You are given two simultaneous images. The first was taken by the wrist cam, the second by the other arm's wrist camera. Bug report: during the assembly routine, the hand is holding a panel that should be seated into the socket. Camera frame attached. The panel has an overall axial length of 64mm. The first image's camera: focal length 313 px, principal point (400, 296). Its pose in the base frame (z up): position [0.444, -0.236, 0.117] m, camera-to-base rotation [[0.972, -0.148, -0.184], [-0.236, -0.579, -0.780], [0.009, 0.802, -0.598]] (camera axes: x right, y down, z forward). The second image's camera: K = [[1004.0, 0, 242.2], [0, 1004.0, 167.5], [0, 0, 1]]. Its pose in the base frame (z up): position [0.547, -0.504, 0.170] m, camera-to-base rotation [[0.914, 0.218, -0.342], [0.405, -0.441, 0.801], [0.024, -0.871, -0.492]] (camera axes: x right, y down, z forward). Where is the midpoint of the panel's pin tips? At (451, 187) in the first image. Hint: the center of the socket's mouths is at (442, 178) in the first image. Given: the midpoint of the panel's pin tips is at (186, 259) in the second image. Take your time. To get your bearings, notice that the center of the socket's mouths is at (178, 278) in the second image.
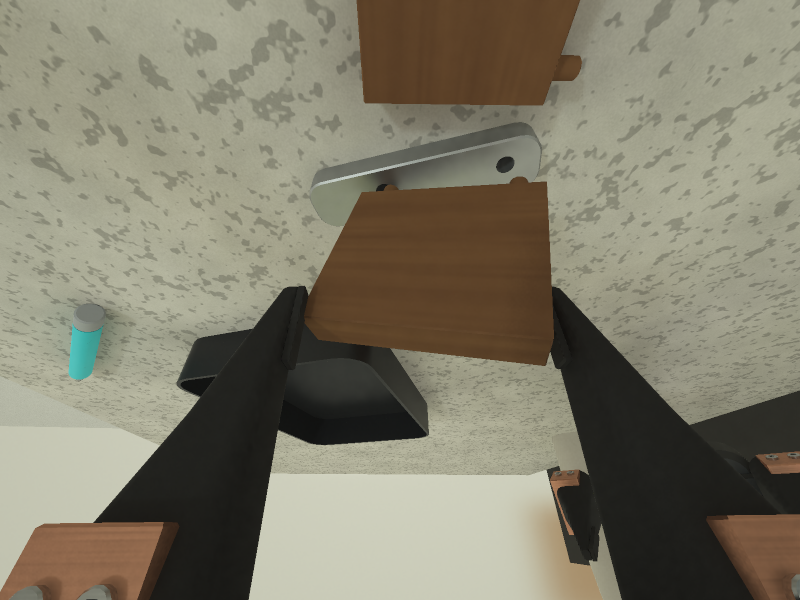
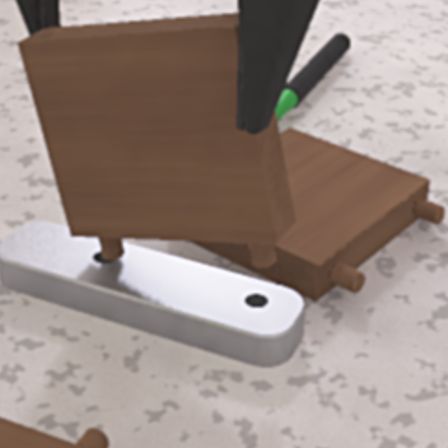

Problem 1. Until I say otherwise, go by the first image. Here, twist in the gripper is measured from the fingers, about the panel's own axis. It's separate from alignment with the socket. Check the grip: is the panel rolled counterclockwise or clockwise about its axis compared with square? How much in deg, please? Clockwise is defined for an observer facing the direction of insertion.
14.2° counterclockwise
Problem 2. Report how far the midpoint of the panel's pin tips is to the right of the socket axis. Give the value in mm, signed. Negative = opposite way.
2.6
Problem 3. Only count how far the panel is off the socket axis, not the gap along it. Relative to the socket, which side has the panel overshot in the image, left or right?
Right
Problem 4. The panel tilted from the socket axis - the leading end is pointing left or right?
Right
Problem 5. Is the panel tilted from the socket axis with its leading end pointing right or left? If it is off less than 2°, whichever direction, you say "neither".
Right
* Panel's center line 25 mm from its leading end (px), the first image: (440, 233)
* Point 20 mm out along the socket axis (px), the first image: (447, 212)
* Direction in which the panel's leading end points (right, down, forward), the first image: [0.24, -0.79, 0.57]
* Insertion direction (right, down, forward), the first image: [-0.01, -0.80, 0.60]
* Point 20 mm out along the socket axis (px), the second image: (177, 215)
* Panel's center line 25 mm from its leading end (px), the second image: (166, 174)
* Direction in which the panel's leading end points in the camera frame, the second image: [0.18, 0.91, 0.36]
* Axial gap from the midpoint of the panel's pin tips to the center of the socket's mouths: 6.8 mm
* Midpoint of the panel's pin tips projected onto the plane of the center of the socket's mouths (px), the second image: (186, 280)
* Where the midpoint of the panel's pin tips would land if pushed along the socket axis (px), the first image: (449, 176)
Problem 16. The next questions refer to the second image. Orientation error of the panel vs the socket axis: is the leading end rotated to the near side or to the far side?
Near side
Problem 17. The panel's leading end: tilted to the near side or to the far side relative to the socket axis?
Near side
